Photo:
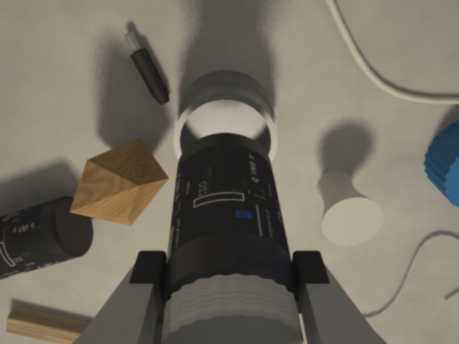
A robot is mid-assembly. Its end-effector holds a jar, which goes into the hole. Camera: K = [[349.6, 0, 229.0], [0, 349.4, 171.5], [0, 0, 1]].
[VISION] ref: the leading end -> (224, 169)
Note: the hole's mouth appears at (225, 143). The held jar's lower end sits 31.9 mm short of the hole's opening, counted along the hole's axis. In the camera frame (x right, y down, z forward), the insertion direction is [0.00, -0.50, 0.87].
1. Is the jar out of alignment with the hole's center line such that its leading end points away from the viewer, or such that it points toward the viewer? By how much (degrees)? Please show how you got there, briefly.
Leading end at (224, 169)
50 mm back along its center line: (228, 256)
If it were straight, that would be at (222, 238)
The difference has a component of 18.9 px away from the viewer
At about 2.1 px/mm, that's 18.9 / 2.1 = 9.0 mm
Its back end leans asin(9.0 / 50) = 10° that way, so its leading end points toward the viewer
Answer: 10 deg toward
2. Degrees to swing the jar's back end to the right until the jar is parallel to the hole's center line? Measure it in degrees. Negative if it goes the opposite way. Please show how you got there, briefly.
Leading end at (224, 169)
50 mm back along its center line: (228, 256)
If it were straight, that would be at (222, 238)
The difference has a component of 6.3 px to the right
At about 2.77 px/mm, that's 6.3 / 2.77 = 2.3 mm
Its back end leans asin(2.3 / 50) = 3° that way, so its leading end points to the left
Answer: -3
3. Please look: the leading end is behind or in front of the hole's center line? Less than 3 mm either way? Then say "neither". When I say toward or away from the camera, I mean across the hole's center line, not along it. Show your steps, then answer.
Leading end at (224, 169), hole at (225, 143)
Gap along the axis ≈ 31.9 mm
Pushed straight in, it lands at (225, 140)
Its miss has a component of 3.2 px toward the viewer
Scale that way ≈ 1.63 px/mm
Offset = 3.2 / 1.63 = 2.0 mm
Answer: neither
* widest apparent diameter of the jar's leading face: 85 px
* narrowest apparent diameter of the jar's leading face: 65 px
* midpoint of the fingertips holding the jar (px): (229, 265)
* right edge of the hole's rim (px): (271, 145)
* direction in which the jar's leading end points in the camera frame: [-0.04, -0.65, 0.76]
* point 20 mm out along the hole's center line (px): (225, 160)
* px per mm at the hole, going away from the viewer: 1.6
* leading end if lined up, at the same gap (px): (224, 172)
